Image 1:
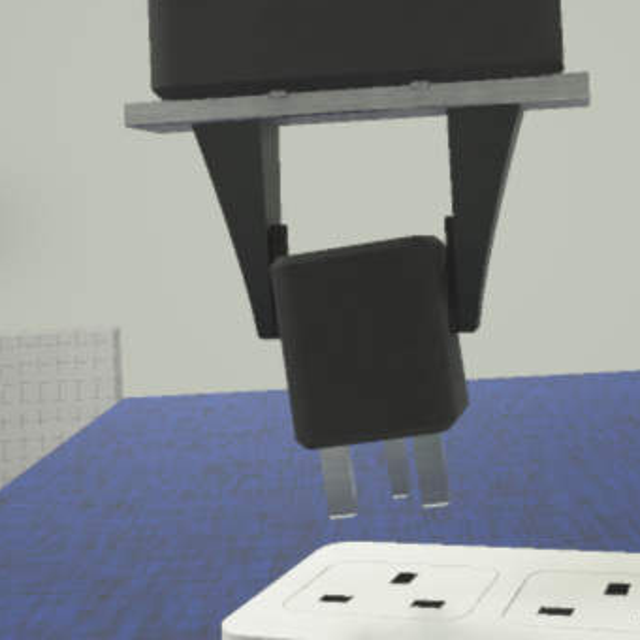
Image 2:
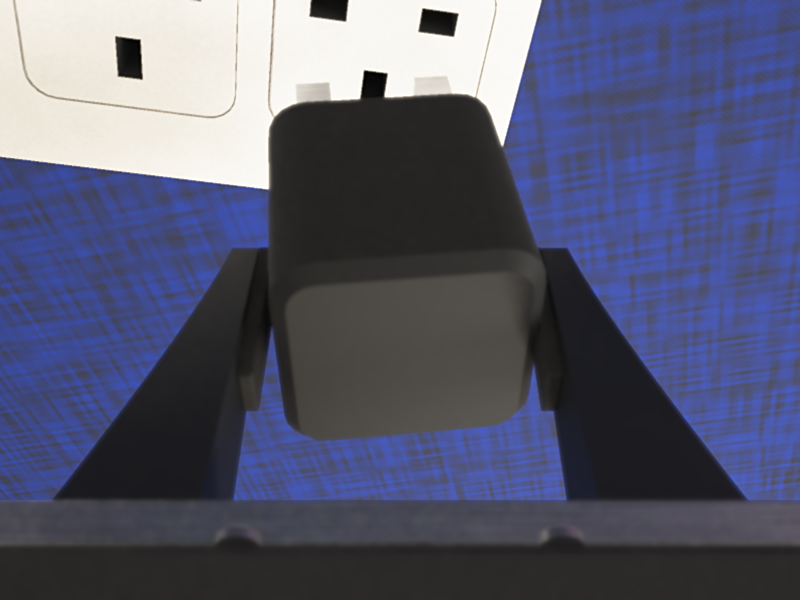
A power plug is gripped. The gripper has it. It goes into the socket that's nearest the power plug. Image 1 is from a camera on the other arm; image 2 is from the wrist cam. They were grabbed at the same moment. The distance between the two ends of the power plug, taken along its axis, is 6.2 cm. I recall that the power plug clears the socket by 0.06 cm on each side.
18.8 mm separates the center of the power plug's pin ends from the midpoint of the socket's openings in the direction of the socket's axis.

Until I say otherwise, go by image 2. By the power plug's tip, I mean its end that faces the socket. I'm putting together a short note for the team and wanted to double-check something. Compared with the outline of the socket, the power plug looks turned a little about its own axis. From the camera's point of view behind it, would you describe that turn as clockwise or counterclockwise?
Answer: Counterclockwise

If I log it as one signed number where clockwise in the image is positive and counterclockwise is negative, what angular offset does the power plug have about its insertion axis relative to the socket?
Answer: -8.5°

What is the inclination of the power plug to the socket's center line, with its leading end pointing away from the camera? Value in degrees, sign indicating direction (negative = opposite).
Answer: -0.8

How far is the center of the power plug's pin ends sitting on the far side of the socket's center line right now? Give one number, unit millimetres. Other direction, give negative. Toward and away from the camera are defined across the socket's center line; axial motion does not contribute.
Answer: +5.8

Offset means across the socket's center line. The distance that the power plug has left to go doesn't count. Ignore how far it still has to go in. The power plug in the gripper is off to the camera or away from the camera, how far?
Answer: Away from the camera, 5.8 mm.

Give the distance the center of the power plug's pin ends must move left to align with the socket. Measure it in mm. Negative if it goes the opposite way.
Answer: -0.4

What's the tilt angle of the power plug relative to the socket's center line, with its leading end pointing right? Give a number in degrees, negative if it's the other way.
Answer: -6.4

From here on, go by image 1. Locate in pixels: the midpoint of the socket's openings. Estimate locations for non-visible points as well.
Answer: (394,588)

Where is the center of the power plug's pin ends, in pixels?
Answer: (397,501)

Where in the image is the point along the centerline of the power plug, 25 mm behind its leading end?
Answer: (381,396)

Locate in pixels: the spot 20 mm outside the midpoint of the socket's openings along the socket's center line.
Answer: (390,501)

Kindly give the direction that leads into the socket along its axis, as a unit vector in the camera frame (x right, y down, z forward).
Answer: [0.05, 1.00, -0.03]

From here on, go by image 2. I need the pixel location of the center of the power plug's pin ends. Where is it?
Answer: (372,131)

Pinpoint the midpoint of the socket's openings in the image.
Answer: (377,58)

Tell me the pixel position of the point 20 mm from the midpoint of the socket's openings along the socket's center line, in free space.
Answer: (375,108)

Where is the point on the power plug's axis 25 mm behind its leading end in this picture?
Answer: (385,209)

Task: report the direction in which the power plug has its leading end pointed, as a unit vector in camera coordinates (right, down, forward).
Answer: [-0.11, -0.68, 0.72]

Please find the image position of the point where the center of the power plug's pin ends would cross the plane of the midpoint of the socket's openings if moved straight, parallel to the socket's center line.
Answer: (374,83)

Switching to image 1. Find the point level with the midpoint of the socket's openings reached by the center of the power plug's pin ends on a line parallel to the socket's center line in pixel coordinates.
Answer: (401,580)
